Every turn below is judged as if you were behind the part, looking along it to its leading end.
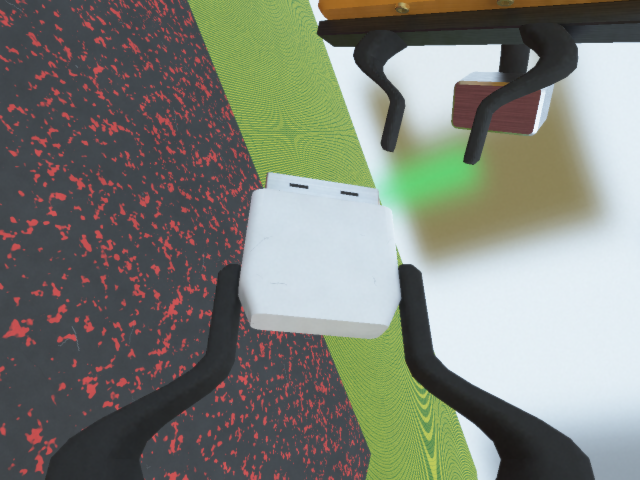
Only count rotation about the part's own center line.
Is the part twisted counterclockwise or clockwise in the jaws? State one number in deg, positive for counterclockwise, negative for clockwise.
-12
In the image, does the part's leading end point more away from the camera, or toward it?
Away
